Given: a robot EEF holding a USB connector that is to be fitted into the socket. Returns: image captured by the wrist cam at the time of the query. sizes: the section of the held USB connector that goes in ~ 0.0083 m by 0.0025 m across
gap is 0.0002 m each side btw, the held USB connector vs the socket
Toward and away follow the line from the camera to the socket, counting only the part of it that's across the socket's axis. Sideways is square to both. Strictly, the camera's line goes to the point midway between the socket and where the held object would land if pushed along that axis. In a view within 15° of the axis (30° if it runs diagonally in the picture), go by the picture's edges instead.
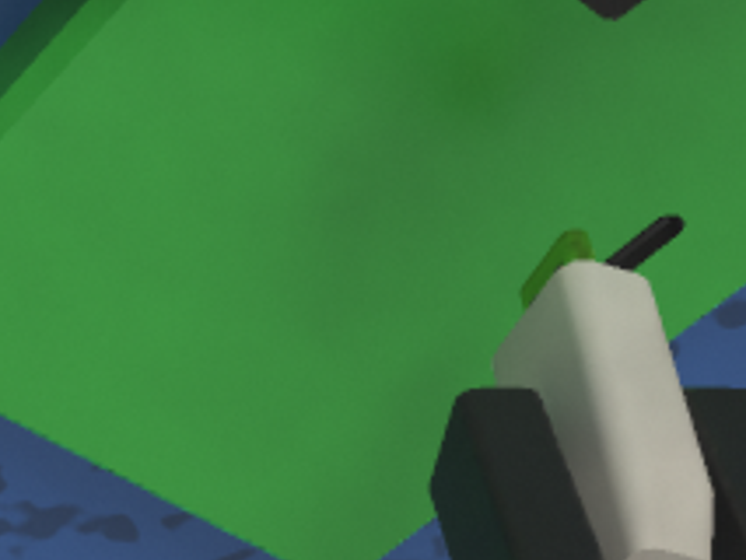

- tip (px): (553, 263)
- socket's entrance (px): (640, 248)
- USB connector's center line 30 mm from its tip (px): (624, 542)
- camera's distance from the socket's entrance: 18.8 cm
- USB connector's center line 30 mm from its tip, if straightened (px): (654, 536)
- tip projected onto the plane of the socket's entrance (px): (521, 176)

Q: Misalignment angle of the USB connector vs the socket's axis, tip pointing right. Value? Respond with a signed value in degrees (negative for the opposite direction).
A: 3.8

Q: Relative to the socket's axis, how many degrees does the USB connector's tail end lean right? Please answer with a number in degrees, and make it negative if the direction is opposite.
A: -3.8

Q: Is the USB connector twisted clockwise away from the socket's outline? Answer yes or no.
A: No

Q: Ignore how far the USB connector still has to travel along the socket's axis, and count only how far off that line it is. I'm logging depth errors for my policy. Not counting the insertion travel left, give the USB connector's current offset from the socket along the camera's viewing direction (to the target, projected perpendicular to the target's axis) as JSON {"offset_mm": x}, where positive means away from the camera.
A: {"offset_mm": -12.9}

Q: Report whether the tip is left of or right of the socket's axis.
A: left

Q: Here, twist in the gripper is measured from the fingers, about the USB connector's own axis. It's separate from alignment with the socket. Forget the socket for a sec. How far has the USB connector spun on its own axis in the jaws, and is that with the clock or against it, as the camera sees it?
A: 15.5 degrees with the clock

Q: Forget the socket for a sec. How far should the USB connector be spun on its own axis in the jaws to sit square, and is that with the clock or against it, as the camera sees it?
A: 15.5 degrees against the clock
